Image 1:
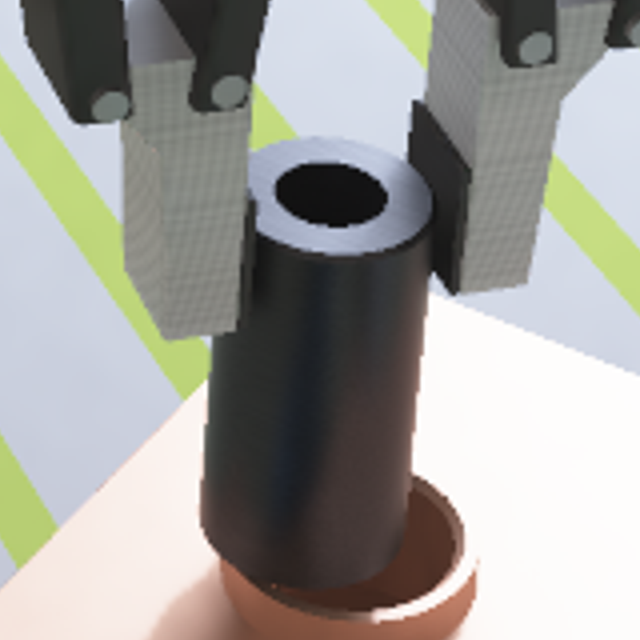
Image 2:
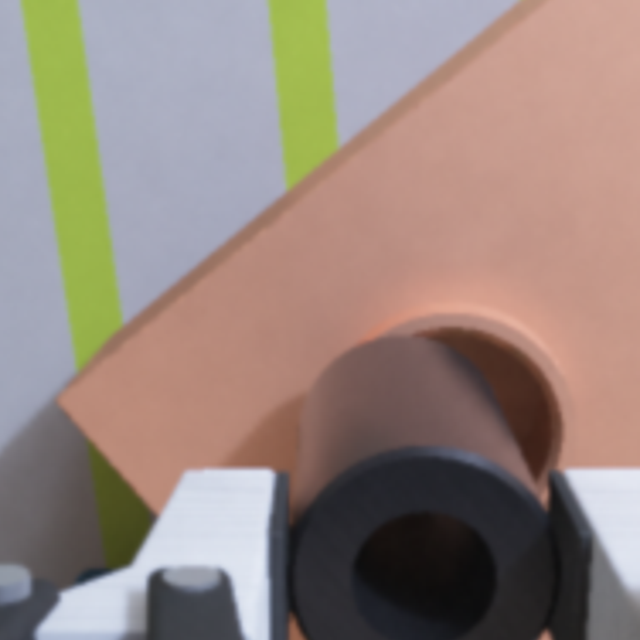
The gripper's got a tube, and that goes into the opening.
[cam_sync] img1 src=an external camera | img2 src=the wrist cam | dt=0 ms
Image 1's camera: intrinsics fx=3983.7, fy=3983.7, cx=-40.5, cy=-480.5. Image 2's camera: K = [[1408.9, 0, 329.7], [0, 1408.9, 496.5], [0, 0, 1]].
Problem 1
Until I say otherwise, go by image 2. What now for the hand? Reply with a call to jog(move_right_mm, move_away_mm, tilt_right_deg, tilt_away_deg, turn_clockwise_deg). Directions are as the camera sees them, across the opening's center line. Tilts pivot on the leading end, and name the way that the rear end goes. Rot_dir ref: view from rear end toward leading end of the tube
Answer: jog(6.7, 1.4, -3, 1, 0)
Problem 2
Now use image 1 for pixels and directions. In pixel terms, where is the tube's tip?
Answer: (301, 520)
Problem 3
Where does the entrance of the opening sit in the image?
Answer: (351, 532)
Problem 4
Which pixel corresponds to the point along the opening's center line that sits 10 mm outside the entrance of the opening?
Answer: (354, 473)
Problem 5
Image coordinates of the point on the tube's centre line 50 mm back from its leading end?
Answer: (329, 207)
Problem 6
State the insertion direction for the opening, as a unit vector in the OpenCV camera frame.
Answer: [0.00, 0.89, 0.45]
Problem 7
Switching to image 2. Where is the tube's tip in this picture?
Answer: (400, 435)
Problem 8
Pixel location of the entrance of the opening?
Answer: (450, 437)
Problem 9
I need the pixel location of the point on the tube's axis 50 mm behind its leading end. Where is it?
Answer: (422, 573)
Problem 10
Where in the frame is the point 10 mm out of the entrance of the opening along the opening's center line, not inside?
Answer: (452, 459)
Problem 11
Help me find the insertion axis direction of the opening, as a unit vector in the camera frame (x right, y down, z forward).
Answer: [0.05, -0.33, 0.94]
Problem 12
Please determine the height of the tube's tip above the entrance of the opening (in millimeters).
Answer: 2.9 mm
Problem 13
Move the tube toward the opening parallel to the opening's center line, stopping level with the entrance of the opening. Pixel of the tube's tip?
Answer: (400, 429)
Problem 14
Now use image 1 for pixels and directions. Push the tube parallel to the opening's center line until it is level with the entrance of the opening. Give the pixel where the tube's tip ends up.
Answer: (300, 537)
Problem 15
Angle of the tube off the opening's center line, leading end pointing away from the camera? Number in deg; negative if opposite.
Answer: -2
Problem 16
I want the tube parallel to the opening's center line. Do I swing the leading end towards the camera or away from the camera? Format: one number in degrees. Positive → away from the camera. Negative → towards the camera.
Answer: 2
